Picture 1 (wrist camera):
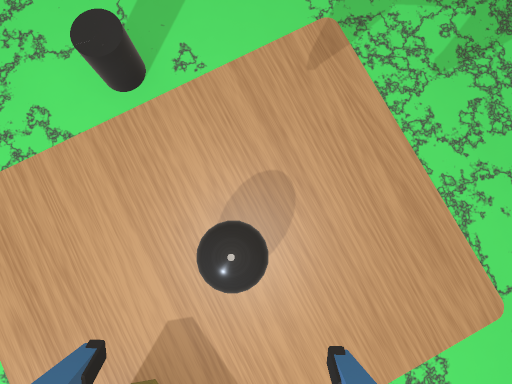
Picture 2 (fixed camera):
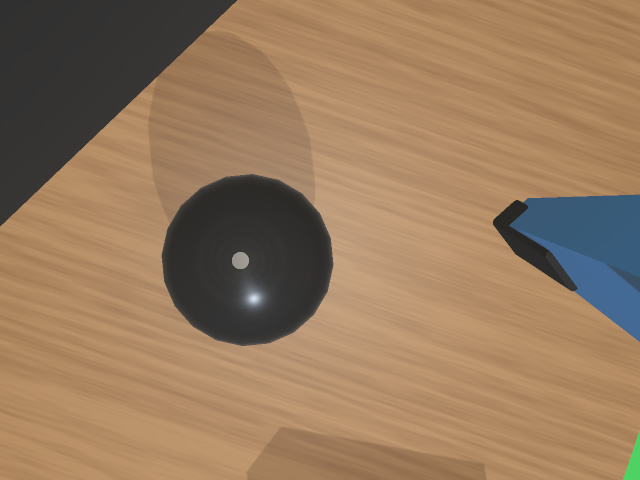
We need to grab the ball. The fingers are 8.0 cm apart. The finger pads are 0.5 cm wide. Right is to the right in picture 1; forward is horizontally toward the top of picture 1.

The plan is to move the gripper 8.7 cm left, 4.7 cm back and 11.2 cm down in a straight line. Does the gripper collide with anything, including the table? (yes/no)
no
